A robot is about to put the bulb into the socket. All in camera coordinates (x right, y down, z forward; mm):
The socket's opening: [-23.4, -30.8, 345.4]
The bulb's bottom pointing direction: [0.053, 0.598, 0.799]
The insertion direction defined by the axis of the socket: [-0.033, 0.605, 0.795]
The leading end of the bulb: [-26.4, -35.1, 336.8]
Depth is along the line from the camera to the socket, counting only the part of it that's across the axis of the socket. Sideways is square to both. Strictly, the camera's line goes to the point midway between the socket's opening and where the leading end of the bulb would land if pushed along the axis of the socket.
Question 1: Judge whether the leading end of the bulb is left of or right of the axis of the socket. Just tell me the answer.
Left
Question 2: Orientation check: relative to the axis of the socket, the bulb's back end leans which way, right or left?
Left
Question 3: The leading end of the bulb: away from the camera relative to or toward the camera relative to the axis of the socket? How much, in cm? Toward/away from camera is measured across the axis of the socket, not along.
Toward, 0.16 cm
